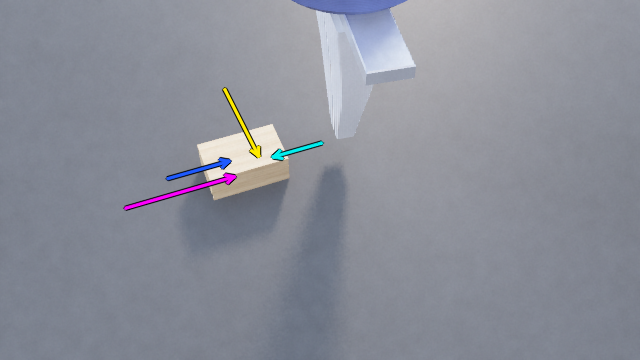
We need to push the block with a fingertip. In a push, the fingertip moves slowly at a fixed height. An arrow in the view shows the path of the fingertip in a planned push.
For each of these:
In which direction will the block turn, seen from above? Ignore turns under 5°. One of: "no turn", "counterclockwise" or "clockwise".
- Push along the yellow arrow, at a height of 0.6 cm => clockwise
